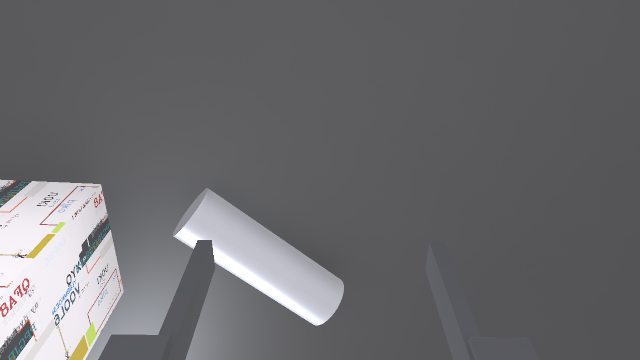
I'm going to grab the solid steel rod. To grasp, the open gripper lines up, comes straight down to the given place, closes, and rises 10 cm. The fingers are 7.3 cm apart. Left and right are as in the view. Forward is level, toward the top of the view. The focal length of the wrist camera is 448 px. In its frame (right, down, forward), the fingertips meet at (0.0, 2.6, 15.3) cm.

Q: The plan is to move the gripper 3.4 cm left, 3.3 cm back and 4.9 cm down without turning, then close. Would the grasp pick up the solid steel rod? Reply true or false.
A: true
